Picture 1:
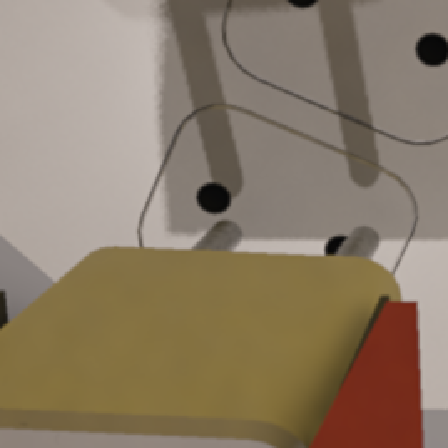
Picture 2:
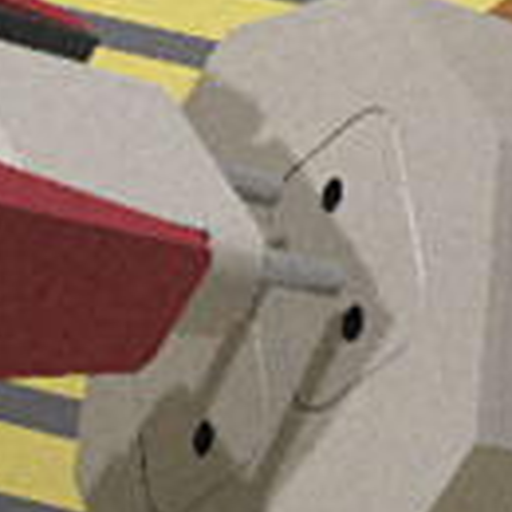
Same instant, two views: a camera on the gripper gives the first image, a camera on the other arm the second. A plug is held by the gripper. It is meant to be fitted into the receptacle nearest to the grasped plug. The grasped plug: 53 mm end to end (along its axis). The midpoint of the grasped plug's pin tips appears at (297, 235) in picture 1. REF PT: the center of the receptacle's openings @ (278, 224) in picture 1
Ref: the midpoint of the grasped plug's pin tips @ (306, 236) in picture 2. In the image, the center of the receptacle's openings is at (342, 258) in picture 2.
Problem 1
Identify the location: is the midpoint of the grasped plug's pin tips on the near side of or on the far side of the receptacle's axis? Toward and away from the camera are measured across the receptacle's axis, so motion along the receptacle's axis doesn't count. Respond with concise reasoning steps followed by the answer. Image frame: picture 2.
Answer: Picture 2: tip at (306, 236), receptacle at (342, 258)
Picture 1: tip at (297, 235), receptacle at (278, 224)
Let g be the gap along the axis, d the offset away from picture 2's camera, and s the offset downward in picture 2
s ≈ -1.6 mm
In picture 2 it looks 5.2 mm out along the axis: 0.82 g + 0.58 d = 5.2
In picture 1 it looks -0.1 mm out along the axis: 0.48 g - 0.78 d - 0.4 s = -0.1
Solving: g = 4.0 mm, d = 3.4 mm
=> far side
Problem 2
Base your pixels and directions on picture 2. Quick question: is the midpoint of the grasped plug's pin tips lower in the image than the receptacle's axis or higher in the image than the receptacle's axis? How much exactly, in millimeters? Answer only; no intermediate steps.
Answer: higher, 1.6 mm
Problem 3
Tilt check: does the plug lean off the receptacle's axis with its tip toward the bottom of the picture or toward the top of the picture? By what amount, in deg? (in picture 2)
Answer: up, 1 deg
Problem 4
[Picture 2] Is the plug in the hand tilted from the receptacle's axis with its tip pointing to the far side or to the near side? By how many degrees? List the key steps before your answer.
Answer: Tip at (306, 236)
30 mm back along its center line: (112, 191)
If it were straight, that would be at (104, 185)
The difference has a component of 8.5 px to the near side
At about 4.18 px/mm, that's 8.5 / 4.18 = 2.0 mm
Its tail end leans asin(2.0 / 30) = 4° that way, so its tip points to the far side
=> far side, 4 deg
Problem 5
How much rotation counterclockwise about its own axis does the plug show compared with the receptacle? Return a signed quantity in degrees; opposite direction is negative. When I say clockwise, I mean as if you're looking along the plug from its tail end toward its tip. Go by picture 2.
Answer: 24
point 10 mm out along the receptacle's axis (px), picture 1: (255, 256)
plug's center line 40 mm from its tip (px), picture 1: (162, 408)
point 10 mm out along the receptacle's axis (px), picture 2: (278, 242)
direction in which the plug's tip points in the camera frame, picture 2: [0.68, 0.25, 0.69]
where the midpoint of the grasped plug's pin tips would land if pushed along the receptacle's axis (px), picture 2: (330, 242)
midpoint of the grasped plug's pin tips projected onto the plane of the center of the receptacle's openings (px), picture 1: (304, 223)
